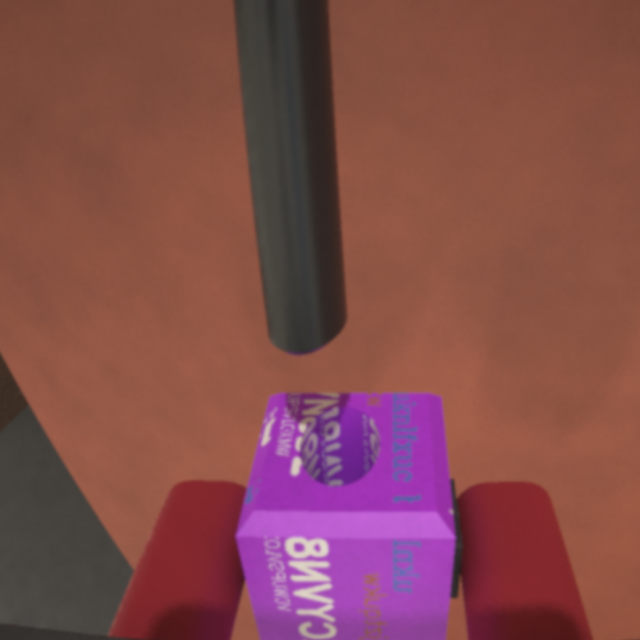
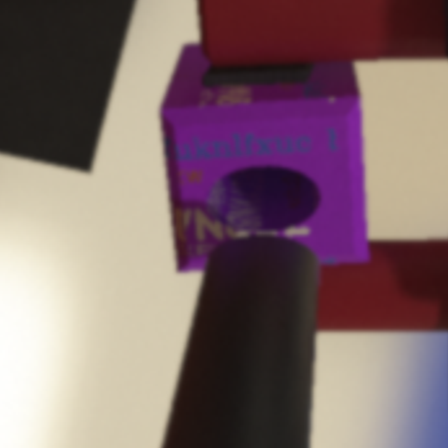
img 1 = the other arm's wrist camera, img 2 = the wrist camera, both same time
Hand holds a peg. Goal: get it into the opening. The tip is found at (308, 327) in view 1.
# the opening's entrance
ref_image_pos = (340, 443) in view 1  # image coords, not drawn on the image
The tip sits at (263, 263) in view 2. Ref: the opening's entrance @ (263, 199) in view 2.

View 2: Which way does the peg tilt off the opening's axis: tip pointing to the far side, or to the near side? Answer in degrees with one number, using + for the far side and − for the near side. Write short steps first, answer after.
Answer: Tip at (263, 263)
30 mm back along its center line: (244, 386)
If it were straight, that would be at (257, 377)
The difference has a component of 9.9 px to the far side
At about 8.93 px/mm, that's 9.9 / 8.93 = 1.1 mm
Its back end leans asin(1.1 / 30) = 2° that way, so its tip points to the near side
=> -2
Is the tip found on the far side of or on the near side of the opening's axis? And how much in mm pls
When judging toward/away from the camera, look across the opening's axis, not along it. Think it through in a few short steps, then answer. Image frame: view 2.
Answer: View 2: tip at (263, 263), opening at (263, 199)
View 1: tip at (308, 327), opening at (340, 443)
Let g be the gap along the axis, d the offset away from view 2's camera, and s the offset to the right in view 2
s ≈ 0.4 mm
In view 2 it looks 7.6 mm out along the axis: 0.33 g + 0.94 d = 7.6
In view 1 it looks 12.3 mm out along the axis: 0.78 g + 0.14 d - 0.61 s = 12.3
Solving: g = 15.6 mm, d = 2.6 mm
=> far side, 2.6 mm
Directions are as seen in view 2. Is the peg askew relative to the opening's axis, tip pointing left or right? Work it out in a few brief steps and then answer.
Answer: Tip at (263, 263)
30 mm back along its center line: (244, 386)
If it were straight, that would be at (257, 377)
The difference has a component of 11.9 px left
At about 10.15 px/mm, that's 11.9 / 10.15 = 1.2 mm
Its back end leans asin(1.2 / 30) = 2° that way, so its tip points right
=> right
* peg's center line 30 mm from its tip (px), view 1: (284, 33)
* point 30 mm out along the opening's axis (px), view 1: (327, 195)
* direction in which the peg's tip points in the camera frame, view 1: [0.03, 0.84, 0.54]
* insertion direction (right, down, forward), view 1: [0.00, 0.82, 0.57]
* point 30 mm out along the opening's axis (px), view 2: (257, 290)
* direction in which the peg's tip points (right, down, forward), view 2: [0.06, -0.55, 0.83]
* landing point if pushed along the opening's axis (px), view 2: (265, 218)
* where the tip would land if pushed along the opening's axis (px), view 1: (317, 444)
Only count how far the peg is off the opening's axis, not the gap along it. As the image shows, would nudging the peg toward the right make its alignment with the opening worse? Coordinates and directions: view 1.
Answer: No
